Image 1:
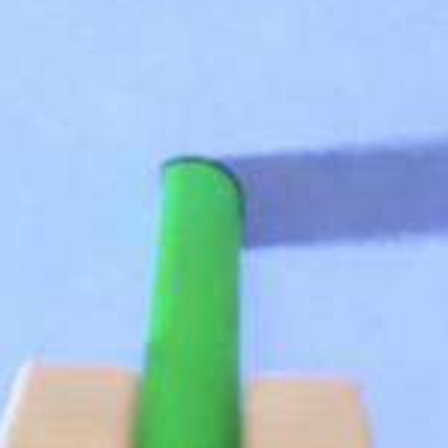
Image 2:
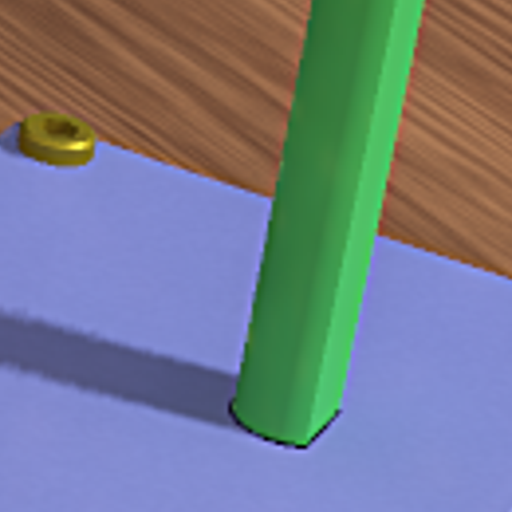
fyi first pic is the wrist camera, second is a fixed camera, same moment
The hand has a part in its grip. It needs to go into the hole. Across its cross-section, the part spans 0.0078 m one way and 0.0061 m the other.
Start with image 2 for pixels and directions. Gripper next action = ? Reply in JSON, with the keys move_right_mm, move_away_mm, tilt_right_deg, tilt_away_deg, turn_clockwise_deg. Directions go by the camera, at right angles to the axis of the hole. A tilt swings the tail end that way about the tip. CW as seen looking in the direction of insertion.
{"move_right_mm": 0.0, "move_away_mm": -0.1, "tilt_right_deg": 0, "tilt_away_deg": 0, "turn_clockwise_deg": 0}
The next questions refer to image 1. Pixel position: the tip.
(190,208)
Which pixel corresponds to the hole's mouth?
(191,206)
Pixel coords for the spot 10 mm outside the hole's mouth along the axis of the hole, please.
(188,252)
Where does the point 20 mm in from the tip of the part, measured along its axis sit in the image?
(184,304)
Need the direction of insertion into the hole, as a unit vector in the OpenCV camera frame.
[0.00, -0.41, 0.91]
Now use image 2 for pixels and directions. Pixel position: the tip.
(291,415)
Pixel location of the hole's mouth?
(290,418)
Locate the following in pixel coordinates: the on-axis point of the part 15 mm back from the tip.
(333,208)
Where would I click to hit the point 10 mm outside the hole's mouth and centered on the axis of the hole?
(318,281)
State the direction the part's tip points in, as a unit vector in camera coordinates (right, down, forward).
[-0.18, 0.81, 0.56]
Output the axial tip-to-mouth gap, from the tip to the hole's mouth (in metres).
0.0002
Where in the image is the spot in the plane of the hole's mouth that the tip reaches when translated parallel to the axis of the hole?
(291,417)
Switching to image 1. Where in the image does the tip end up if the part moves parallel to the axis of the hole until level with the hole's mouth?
(190,207)
